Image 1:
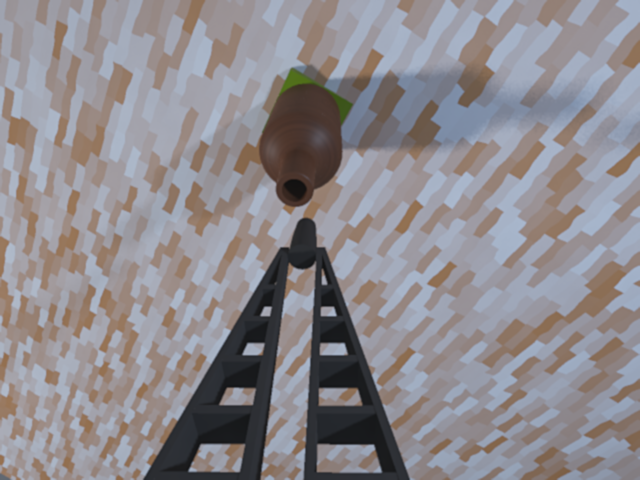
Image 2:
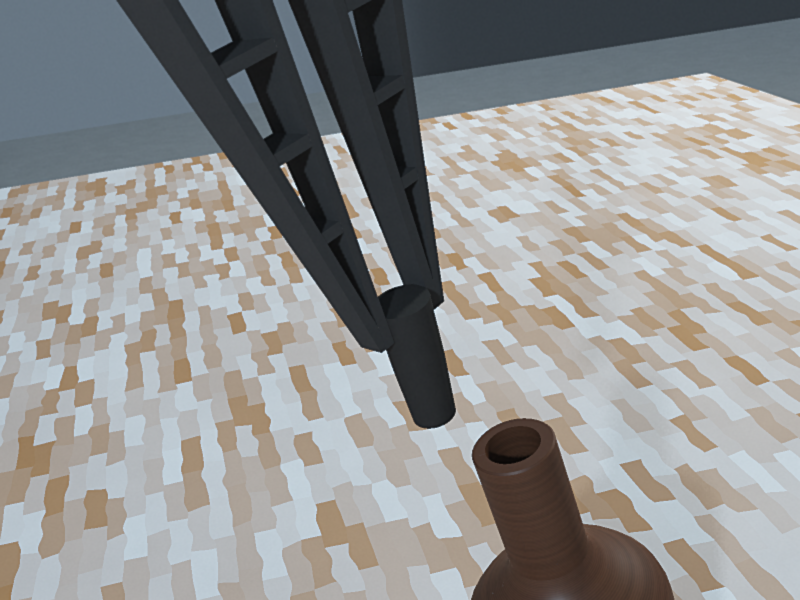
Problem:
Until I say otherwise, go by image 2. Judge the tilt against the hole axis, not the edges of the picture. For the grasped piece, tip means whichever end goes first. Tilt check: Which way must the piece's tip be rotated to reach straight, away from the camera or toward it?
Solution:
The tip must be rotated 4.2° toward the camera.

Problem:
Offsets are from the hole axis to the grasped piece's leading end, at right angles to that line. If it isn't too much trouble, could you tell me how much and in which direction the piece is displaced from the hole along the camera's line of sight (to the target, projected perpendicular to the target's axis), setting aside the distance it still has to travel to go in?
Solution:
9.0 mm away from the camera

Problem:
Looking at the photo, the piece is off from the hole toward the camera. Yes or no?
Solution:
No

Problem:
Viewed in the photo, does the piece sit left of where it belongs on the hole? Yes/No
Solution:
Yes

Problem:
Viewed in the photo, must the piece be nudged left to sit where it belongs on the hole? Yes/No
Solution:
No

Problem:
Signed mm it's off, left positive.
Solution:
13.5 mm

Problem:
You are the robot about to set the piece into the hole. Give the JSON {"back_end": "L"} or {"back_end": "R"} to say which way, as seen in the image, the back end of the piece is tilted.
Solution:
{"back_end": "R"}

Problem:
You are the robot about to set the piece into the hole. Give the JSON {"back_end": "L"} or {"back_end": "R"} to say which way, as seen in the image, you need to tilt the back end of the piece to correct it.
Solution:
{"back_end": "L"}

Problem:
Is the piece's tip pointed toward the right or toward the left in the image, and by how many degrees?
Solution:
Toward the left, 3.5°
